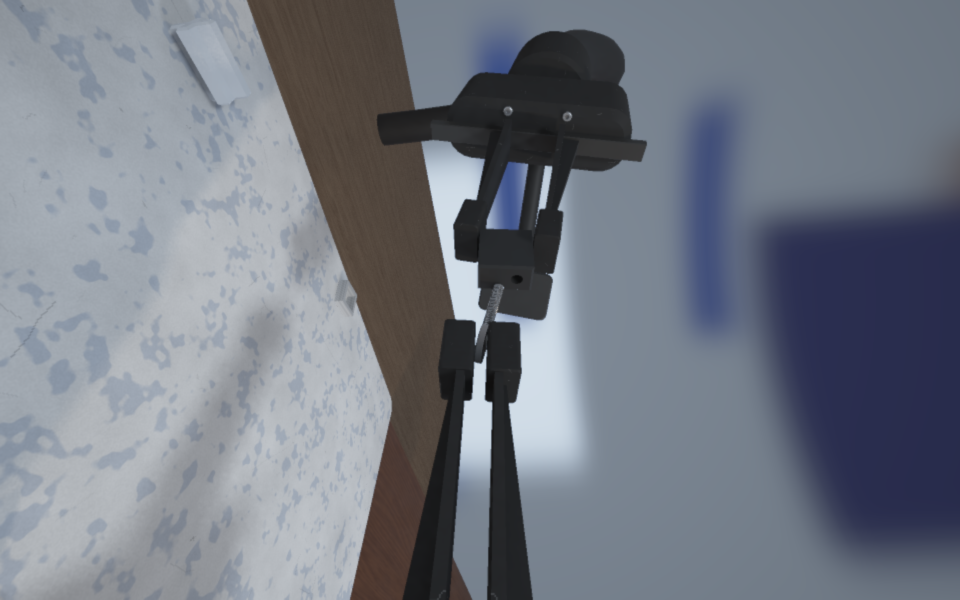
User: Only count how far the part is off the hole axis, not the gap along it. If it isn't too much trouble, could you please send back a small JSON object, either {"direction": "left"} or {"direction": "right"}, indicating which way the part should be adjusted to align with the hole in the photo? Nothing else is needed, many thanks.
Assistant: {"direction": "right"}

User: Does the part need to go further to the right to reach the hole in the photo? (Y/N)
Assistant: Y

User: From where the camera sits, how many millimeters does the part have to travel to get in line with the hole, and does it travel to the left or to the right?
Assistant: 6.9 mm, to the right

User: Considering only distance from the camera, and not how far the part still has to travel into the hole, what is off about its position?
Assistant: It is too far from the camera

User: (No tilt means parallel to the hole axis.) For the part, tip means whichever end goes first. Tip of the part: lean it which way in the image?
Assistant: Left

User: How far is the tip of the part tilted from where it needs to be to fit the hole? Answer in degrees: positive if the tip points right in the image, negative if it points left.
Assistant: +11.1°

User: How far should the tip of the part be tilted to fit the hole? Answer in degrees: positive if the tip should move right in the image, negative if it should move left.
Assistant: -11.1°
